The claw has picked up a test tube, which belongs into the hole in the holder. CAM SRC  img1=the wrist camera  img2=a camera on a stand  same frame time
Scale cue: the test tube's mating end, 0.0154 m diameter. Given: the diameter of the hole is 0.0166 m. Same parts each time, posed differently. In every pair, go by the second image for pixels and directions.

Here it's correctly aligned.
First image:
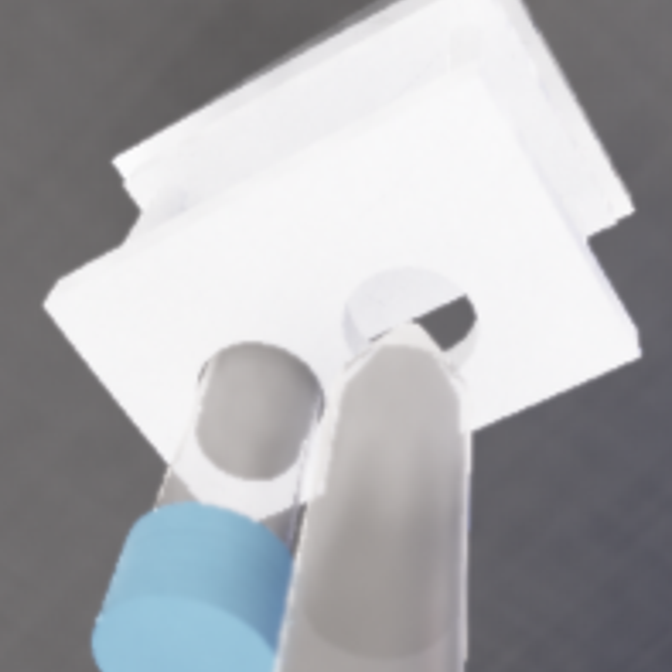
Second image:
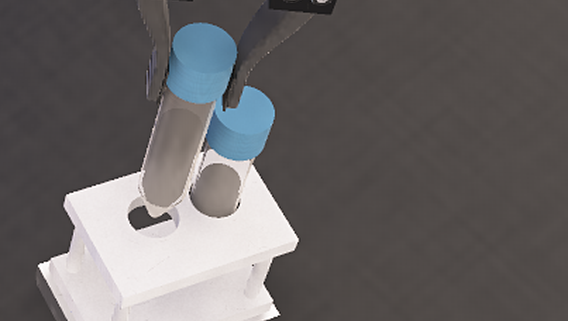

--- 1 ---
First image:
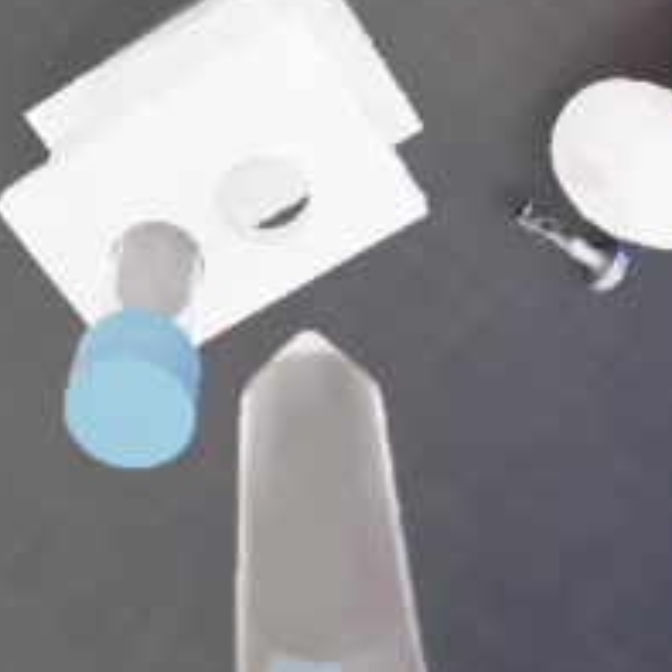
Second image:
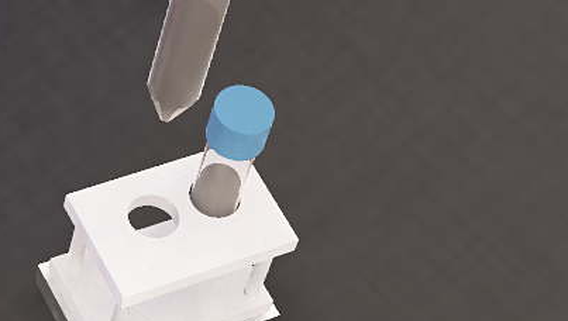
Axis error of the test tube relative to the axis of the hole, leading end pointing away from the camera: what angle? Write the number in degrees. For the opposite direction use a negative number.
0

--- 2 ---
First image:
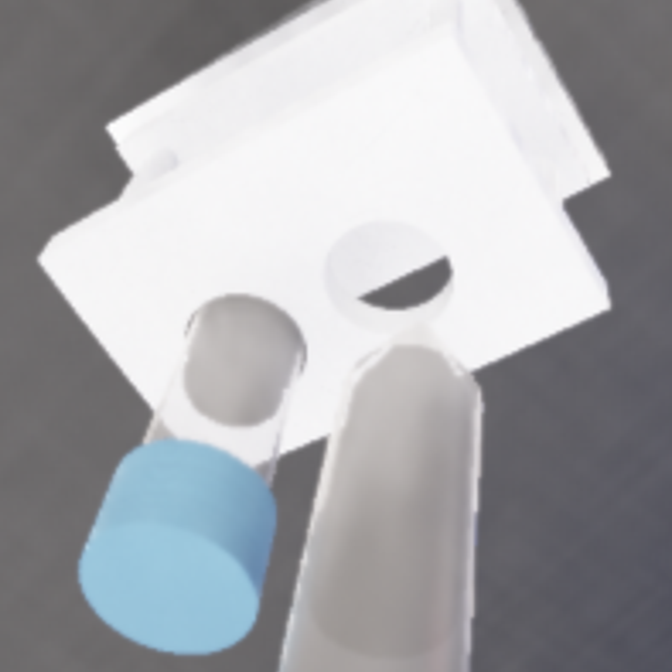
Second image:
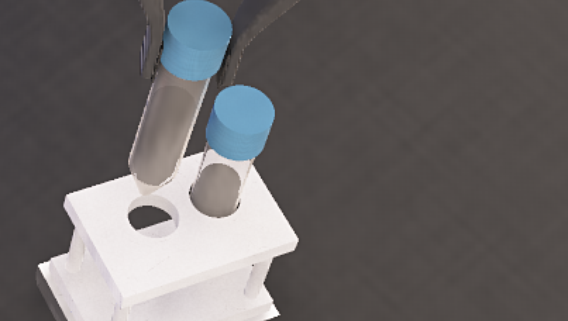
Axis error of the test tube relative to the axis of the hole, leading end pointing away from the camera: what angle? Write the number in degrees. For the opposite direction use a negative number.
0

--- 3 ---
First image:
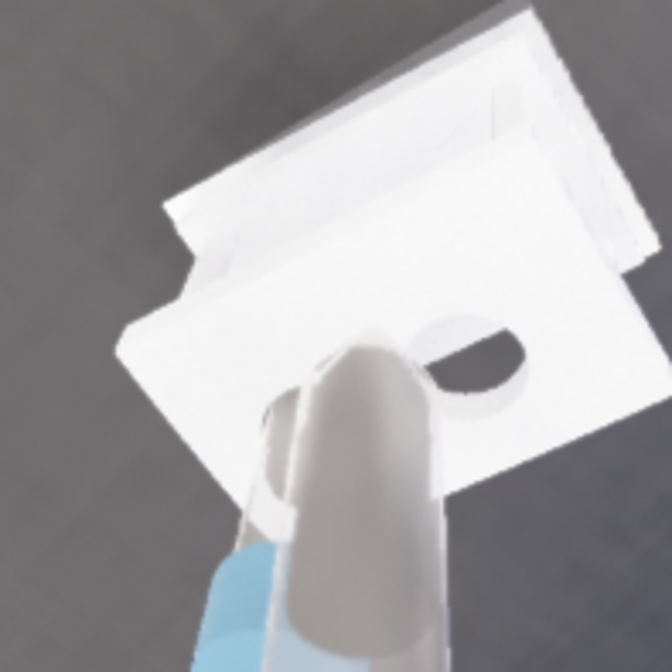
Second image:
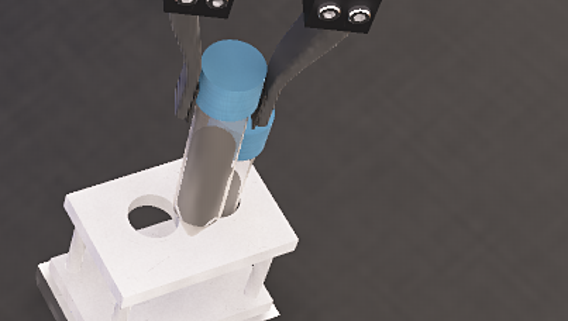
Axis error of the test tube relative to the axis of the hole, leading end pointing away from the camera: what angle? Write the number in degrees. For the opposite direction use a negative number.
1

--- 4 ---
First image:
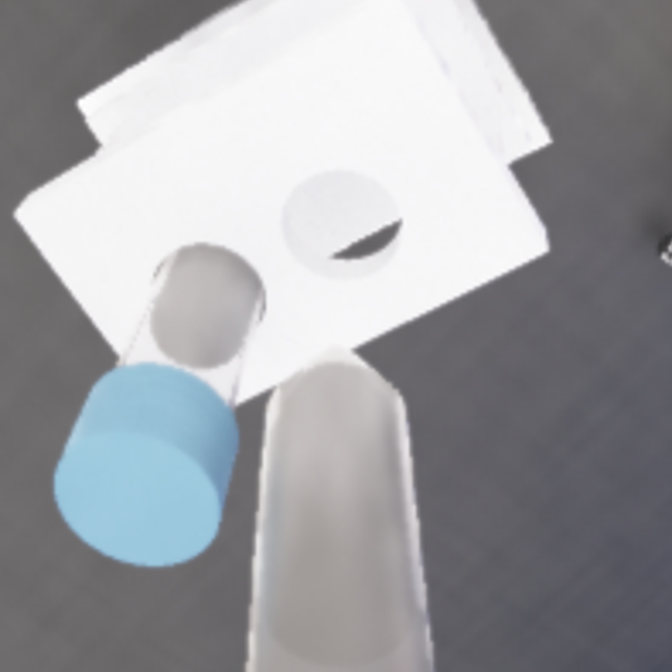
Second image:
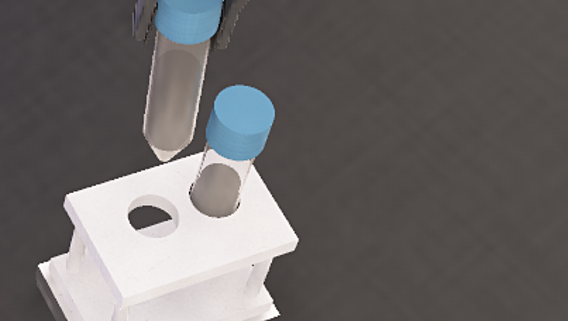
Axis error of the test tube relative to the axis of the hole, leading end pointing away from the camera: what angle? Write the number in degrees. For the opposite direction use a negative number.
3
